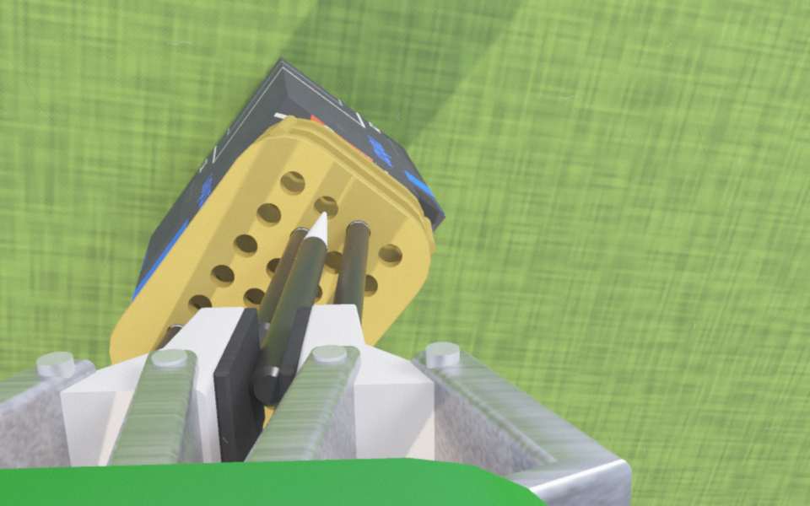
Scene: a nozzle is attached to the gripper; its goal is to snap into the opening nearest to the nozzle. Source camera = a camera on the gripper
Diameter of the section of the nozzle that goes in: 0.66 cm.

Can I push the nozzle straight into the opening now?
Yes. It's lined up and straight, so slide it straight in.
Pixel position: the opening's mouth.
(325, 208)
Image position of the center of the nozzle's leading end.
(324, 214)
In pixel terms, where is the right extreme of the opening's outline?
(338, 208)
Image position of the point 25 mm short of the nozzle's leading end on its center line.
(317, 237)
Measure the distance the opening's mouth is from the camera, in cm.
24.1 cm
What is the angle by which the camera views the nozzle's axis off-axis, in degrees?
14.4 degrees
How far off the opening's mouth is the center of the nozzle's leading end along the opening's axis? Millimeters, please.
Hard to tell when looking along the axis: about 0 to 14 mm. A look from the side would help.
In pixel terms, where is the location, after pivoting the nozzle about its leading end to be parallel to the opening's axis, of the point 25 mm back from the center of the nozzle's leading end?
(316, 237)
